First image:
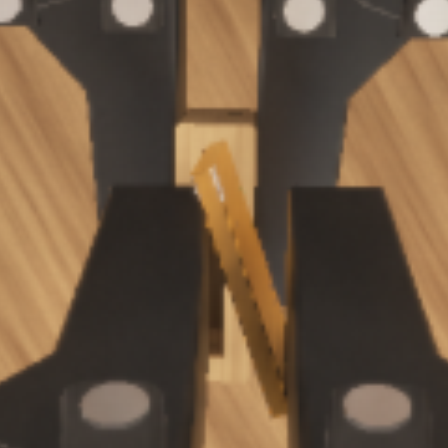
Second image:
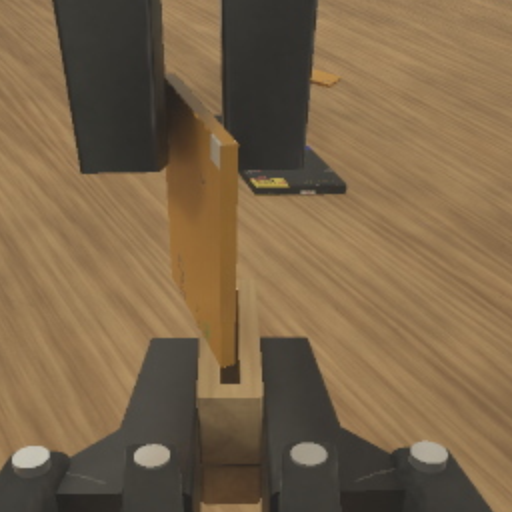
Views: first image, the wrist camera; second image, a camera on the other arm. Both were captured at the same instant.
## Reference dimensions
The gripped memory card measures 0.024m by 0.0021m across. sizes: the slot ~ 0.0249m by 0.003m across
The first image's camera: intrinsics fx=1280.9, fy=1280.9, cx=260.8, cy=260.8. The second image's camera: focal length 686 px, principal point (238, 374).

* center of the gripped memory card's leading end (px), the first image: (249, 240)
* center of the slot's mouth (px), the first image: (213, 255)
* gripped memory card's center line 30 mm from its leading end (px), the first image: (242, 291)
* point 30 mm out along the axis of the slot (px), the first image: (202, 316)
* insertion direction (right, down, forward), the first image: [0.00, -0.20, 0.98]
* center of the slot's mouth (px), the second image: (229, 331)
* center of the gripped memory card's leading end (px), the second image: (200, 318)
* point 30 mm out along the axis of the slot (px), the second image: (227, 147)
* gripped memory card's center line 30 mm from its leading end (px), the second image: (196, 121)
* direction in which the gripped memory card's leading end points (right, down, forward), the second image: [-0.02, 0.75, 0.66]
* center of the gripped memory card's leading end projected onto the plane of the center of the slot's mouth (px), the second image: (201, 343)
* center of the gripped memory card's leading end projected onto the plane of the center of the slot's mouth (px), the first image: (249, 233)

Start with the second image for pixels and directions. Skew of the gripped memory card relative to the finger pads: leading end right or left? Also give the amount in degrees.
left, 1 deg

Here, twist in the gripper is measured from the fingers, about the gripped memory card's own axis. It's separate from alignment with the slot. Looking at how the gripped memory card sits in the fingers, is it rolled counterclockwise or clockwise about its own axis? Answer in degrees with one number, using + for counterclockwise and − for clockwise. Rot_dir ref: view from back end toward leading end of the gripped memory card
18

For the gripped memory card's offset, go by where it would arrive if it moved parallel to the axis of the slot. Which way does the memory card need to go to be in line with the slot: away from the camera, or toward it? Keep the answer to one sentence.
It needs to go away from the camera.

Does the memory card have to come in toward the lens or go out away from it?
out

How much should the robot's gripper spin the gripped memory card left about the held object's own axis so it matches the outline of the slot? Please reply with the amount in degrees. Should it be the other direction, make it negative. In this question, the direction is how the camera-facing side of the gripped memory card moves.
20

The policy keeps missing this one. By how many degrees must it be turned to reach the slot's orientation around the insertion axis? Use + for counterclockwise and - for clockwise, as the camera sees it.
-20°

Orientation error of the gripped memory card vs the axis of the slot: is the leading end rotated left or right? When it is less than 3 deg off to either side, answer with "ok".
ok

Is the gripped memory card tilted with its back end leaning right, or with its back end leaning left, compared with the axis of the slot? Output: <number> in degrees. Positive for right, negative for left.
1

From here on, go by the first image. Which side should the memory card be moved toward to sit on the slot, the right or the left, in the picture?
left
